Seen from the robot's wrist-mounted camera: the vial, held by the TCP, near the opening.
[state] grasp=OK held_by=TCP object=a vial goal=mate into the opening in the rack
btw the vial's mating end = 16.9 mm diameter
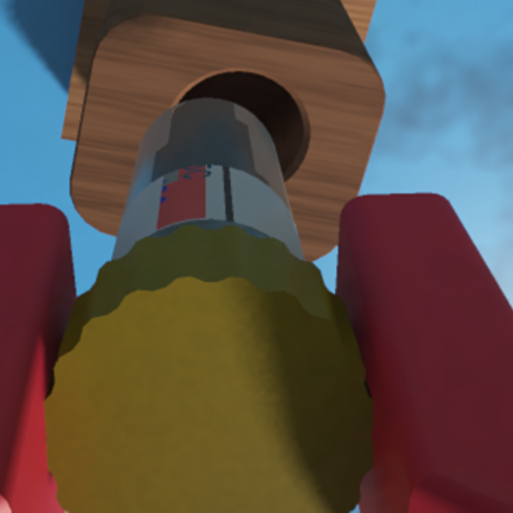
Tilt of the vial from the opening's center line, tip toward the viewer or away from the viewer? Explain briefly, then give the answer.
Tip at (206, 163)
30 mm back along its center line: (208, 293)
If it were straight, that would be at (211, 349)
The difference has a component of 51.6 px toward the viewer
At about 9.79 px/mm, that's 51.6 / 9.79 = 5.3 mm
Its back end leans asin(5.3 / 30) = 10° that way, so its tip points away from the viewer
Answer: Away
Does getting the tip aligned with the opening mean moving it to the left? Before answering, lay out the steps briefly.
Tip at (206, 163), opening at (237, 135)
Gap along the axis ≈ 12.4 mm
Pushed straight in, it lands at (205, 115)
Its miss has a component of 30.0 px to the left
Scale that way ≈ 7.36 px/mm
Offset = 30.0 / 7.36 = 4.1 mm
Answer: No
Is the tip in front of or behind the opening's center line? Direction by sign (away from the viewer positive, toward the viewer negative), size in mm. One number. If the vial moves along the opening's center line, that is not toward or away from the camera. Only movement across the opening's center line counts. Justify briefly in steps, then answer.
Tip at (206, 163), opening at (237, 135)
Gap along the axis ≈ 12.4 mm
Pushed straight in, it lands at (205, 115)
Its miss has a component of 21.8 px toward the viewer
Scale that way ≈ 6.59 px/mm
Offset = 21.8 / 6.59 = 3.3 mm
Answer: -3.3
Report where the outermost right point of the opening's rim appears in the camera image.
(304, 131)
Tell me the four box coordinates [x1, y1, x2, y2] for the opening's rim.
[169, 73, 303, 194]
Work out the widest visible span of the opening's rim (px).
135 px
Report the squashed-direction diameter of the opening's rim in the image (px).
119 px
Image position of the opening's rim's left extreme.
(169, 139)
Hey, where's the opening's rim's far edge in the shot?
(240, 194)
